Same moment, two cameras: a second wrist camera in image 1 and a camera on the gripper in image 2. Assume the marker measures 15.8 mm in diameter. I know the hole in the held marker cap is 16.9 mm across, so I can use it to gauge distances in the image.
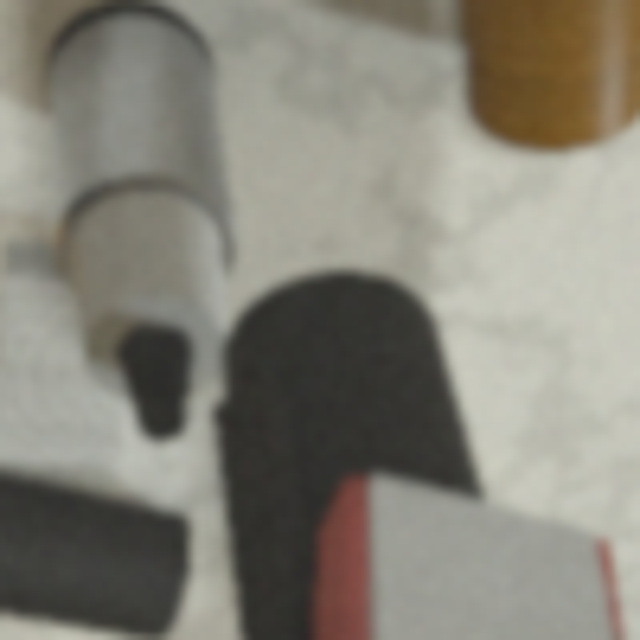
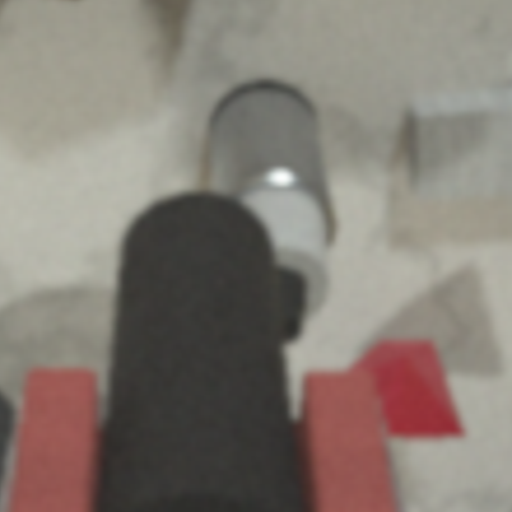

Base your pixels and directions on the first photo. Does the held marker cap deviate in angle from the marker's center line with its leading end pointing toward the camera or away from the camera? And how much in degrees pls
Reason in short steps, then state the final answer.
Leading end at (331, 355)
10 mm back along its center line: (346, 431)
If it were straight, that would be at (346, 431)
The difference has a component of 0.1 px toward the camera
At about 8.09 px/mm, that's 0.1 / 8.09 = 0.0 mm
Its back end leans asin(0.0 / 10) = 0° that way
Answer: 0°
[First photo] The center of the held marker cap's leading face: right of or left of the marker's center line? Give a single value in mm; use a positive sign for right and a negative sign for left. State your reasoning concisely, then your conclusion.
Leading end at (331, 355), marker at (162, 426)
Gap along the axis ≈ 1.1 mm
Pushed straight on, it lands at (329, 347)
Its miss has a component of 176.7 px right
Scale that way ≈ 10.71 px/mm
Offset = 176.7 / 10.71 = 16.5 mm
Answer: +16.5
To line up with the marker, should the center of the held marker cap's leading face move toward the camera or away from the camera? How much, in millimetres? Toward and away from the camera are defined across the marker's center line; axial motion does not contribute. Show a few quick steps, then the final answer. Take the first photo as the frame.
The first photo: leading end at (331, 355), marker at (162, 426)
The second photo: leading end at (197, 257), marker at (286, 331)
Let g be the gap along the axis, d the offset away from the first photo's camera, and s the offset to the right in the first photo
s ≈ 16.5 mm
In the first photo it looks -5.2 mm out along the axis: 0.69 g + 0.72 d - 0.06 s = -5.2
In the second photo it looks -10.5 mm across the axis (right is positive): 0.98 d - 0.22 s = -10.5
Solving: g = 1.2 mm, d = -7.0 mm
Answer: 7.0 mm away
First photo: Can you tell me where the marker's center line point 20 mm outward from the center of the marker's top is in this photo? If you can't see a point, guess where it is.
(176, 586)
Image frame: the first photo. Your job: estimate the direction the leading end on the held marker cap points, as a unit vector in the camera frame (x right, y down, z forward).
[-0.16, -0.73, 0.67]
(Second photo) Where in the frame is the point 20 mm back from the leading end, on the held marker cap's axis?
(198, 350)
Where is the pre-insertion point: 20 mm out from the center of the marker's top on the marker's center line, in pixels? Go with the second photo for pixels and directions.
(297, 427)
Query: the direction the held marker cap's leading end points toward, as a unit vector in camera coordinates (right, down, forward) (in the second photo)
[0.00, -0.59, 0.81]
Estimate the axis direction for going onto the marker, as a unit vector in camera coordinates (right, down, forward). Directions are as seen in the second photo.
[0.00, -0.59, 0.81]
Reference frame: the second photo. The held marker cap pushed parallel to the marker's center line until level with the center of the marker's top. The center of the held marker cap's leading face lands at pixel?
(197, 253)
